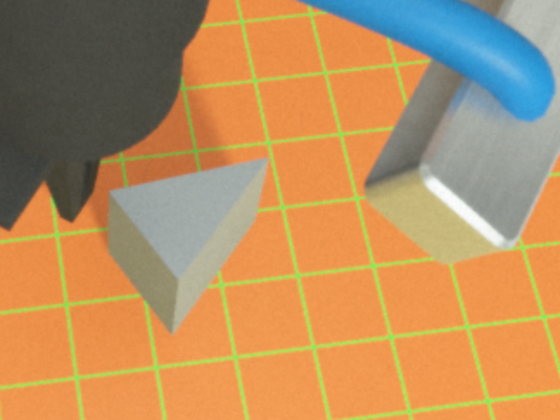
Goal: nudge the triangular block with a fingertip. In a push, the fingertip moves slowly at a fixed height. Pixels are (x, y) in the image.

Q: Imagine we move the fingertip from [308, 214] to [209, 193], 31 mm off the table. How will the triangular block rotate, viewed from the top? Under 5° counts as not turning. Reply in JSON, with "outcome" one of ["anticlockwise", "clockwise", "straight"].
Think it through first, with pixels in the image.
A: In the image, it goes mostly left.
The center of mass is at [182, 240]. Projected to the push's height, it's at [184, 225].
The push's line passes above the center of mass.
Pushing left, above the center of mass, turns it counterclockwise.
Answer: {"outcome": "anticlockwise"}
